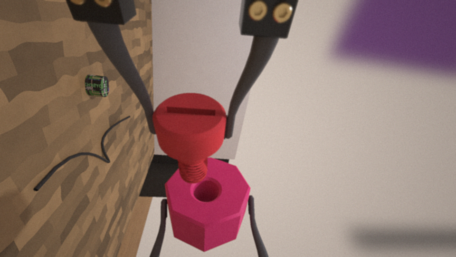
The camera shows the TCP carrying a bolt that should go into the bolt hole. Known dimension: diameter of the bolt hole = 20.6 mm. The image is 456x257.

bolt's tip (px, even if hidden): (193, 172)
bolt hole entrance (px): (206, 188)
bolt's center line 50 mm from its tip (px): (190, 120)
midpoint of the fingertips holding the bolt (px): (191, 134)
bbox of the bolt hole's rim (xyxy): [192, 178, 219, 200]
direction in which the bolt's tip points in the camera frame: [-0.08, 0.72, 0.69]
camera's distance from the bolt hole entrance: 15.8 cm
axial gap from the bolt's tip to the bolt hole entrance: 18 mm
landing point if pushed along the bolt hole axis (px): (193, 188)

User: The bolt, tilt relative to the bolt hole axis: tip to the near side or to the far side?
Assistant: far side

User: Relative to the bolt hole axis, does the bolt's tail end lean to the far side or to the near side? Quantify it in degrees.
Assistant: near side, 10.7°
